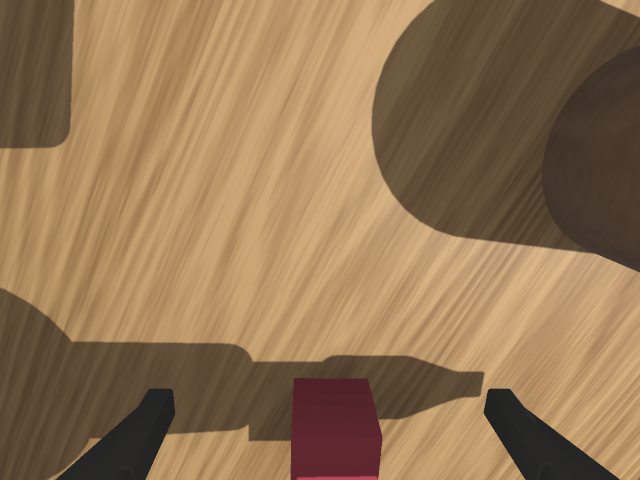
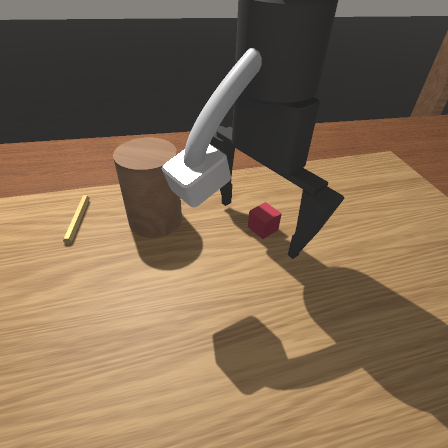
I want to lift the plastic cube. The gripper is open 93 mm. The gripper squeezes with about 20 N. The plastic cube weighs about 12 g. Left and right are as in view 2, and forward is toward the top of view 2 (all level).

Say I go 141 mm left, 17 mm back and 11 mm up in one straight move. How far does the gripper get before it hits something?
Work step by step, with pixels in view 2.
Path of the gripper's tip: (257, 226) to (116, 227)
Height above the table: 8 mm to 19 mm
After 42 mm, a finger hits the cylinder at (172, 143).
Answer: About 42 mm
